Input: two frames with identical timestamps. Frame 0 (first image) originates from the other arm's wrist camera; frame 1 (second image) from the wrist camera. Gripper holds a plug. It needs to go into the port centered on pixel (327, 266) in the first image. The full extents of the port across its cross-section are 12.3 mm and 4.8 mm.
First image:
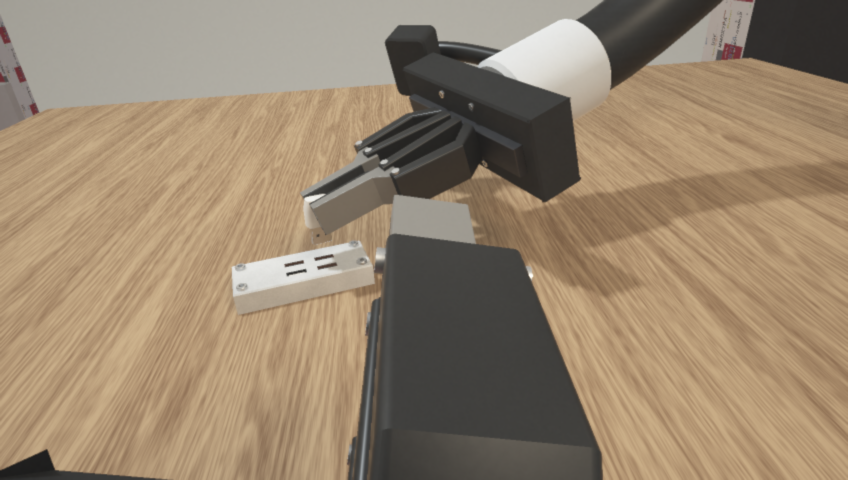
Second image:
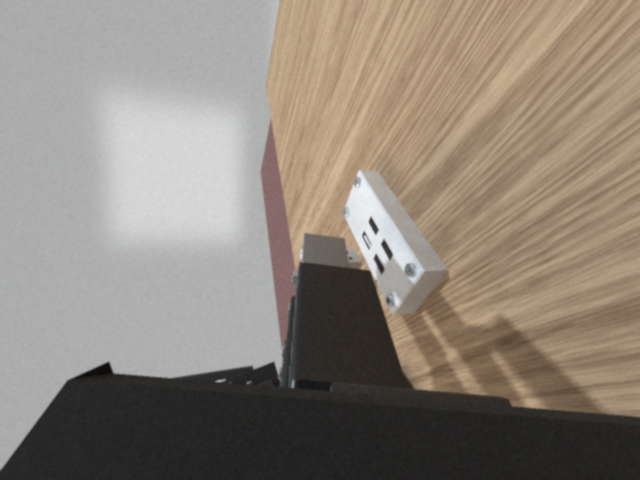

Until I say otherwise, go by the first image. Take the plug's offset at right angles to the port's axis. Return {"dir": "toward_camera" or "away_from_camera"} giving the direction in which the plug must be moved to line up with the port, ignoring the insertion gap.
{"dir": "toward_camera"}
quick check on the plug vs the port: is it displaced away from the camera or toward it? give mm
away from the camera, 4.5 mm
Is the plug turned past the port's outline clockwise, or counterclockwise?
counterclockwise
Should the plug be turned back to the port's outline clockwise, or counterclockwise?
clockwise
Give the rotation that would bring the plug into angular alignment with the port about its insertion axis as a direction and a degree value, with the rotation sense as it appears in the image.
clockwise 10 deg
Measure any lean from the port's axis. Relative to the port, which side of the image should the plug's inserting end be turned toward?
Right
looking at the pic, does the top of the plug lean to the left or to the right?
right
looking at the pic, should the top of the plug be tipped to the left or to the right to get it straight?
left
